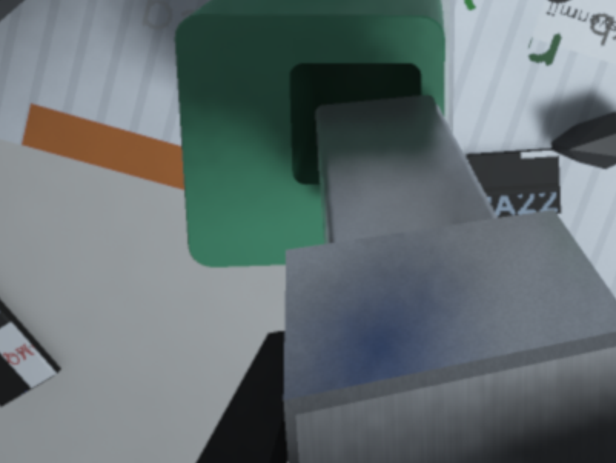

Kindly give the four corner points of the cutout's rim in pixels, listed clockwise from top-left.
(288, 63), (421, 62), (420, 182), (292, 185)
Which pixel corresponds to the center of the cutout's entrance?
(356, 124)
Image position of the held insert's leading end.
(378, 154)
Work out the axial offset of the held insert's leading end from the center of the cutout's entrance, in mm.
3.7 mm
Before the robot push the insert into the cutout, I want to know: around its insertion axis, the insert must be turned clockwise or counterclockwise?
Clockwise
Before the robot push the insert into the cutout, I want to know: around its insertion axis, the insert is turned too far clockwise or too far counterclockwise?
Too far counterclockwise
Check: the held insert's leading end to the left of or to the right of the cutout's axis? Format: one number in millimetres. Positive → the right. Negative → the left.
6.0
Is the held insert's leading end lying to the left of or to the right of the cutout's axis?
right
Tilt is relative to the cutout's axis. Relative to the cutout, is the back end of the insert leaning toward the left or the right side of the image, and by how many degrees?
Toward the right side, 10 degrees
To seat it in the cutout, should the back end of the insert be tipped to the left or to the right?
left
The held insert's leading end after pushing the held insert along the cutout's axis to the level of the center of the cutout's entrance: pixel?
(379, 148)
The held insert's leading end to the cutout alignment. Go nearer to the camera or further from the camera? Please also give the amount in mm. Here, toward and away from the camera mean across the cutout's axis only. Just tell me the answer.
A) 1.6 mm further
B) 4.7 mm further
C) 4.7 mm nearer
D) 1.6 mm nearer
C
